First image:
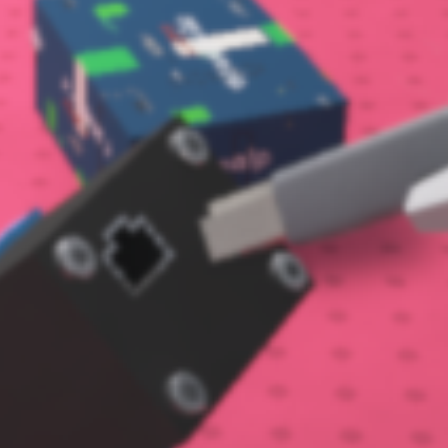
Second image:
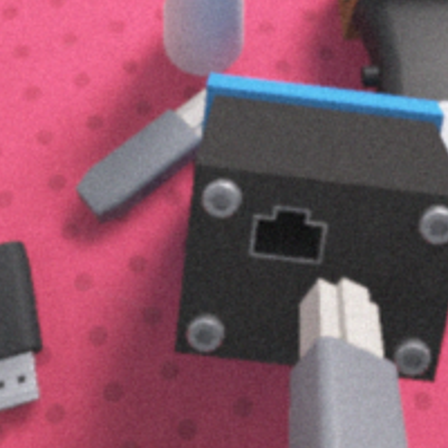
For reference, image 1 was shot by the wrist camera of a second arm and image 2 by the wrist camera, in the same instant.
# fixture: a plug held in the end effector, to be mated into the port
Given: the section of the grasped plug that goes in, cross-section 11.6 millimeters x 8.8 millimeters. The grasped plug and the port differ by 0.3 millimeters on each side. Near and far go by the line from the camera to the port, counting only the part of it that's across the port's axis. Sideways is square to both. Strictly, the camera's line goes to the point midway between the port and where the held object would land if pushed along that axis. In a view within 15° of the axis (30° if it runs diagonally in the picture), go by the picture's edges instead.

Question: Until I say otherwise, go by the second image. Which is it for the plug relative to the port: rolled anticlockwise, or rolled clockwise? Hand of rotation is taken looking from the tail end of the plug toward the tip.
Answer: clockwise
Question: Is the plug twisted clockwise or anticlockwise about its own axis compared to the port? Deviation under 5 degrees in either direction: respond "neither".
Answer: clockwise
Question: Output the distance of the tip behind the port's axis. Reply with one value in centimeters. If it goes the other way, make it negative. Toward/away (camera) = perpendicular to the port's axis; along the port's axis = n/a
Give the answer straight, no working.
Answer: 0.84
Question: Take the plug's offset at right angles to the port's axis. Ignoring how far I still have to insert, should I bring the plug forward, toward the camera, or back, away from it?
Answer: I should bring it forward.
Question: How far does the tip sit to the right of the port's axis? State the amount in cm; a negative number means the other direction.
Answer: 0.83
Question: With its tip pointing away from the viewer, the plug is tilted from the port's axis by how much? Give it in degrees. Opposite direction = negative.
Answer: -11
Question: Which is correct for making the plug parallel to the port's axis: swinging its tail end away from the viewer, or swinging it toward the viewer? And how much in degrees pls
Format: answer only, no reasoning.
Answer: toward, 11 degrees
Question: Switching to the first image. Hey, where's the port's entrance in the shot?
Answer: [138, 256]
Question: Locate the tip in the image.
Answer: [226, 236]
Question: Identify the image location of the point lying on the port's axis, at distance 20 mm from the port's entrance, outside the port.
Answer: [221, 199]
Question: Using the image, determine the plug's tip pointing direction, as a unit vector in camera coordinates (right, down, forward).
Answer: [-0.68, 0.21, 0.71]
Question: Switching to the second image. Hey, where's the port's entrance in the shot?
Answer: [287, 239]
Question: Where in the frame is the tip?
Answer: [338, 304]
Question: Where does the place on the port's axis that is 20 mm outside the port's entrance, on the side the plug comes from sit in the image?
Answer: [287, 298]
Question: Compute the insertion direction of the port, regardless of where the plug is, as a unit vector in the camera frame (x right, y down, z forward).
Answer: [0.00, -0.27, 0.96]
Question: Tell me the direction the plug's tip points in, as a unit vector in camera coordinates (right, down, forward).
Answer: [0.00, -0.45, 0.89]
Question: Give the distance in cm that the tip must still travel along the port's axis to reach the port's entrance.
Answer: 0.85 cm
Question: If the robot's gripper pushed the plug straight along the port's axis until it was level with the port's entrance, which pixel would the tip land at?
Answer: [335, 279]
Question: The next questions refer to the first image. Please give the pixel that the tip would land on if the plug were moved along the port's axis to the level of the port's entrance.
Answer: [191, 259]
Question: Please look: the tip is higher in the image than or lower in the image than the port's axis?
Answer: lower
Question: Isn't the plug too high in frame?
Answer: No
